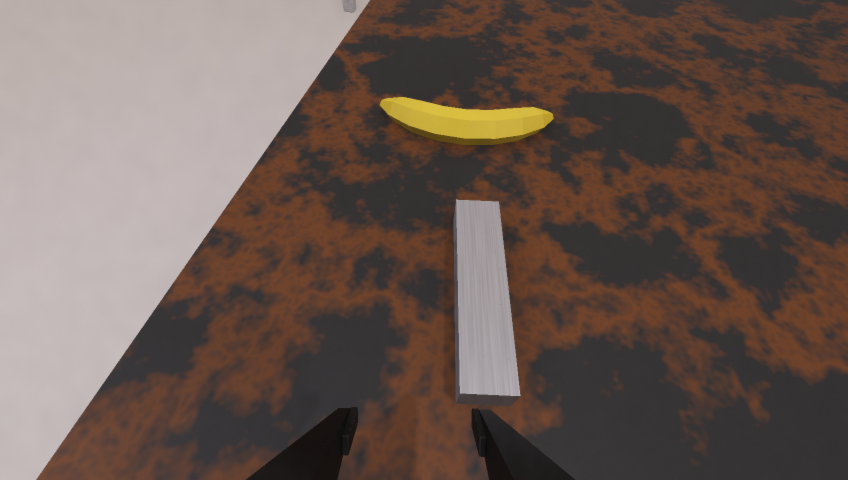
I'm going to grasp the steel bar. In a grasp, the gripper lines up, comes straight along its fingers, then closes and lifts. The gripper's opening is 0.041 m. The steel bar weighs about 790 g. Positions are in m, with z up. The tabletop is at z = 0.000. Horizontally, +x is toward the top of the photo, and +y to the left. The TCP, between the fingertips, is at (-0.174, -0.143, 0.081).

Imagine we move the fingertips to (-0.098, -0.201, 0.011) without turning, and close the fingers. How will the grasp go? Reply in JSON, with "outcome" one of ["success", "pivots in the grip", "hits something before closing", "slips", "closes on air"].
{"outcome": "hits something before closing"}
